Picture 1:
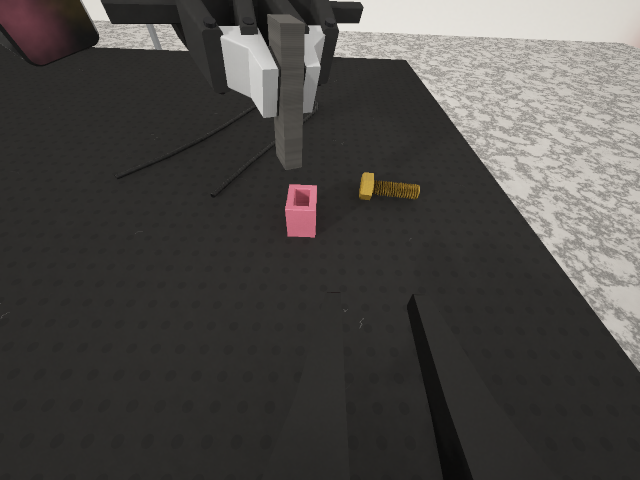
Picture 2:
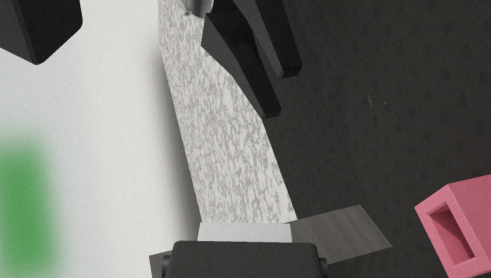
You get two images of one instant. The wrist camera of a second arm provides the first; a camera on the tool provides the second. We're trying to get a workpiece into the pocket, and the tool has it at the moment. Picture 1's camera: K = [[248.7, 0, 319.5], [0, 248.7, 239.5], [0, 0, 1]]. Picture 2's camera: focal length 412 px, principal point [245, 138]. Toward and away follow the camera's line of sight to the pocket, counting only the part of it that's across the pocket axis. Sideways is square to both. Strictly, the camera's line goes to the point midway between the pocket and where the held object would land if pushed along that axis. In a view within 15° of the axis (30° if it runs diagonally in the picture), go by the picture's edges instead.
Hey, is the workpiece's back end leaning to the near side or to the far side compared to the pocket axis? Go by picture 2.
far side
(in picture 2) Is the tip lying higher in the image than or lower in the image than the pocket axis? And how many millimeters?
higher, 5.2 mm
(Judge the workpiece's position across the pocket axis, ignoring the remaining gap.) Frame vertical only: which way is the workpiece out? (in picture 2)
Toward the top
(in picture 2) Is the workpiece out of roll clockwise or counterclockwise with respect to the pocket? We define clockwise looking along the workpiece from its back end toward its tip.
counterclockwise
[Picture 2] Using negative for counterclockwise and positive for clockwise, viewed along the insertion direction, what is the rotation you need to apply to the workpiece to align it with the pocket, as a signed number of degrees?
+26°
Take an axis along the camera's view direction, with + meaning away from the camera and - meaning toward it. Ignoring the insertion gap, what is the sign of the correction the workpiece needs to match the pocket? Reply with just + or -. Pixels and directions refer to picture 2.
+
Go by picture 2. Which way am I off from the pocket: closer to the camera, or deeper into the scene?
Closer to the camera.
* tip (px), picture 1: [288, 160]
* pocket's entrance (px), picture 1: [301, 196]
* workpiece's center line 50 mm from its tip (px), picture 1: [286, 52]
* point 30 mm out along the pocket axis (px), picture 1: [300, 155]
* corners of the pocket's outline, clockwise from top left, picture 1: [295, 188], [310, 189], [308, 205], [293, 204]
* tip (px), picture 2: [372, 236]
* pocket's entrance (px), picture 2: [449, 235]
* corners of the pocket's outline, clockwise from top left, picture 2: [427, 215], [445, 203], [473, 257], [452, 265]
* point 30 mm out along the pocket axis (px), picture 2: [365, 257]
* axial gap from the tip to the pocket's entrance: 29.0 mm
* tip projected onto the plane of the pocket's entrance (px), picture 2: [454, 215]
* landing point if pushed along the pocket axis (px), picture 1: [291, 200]
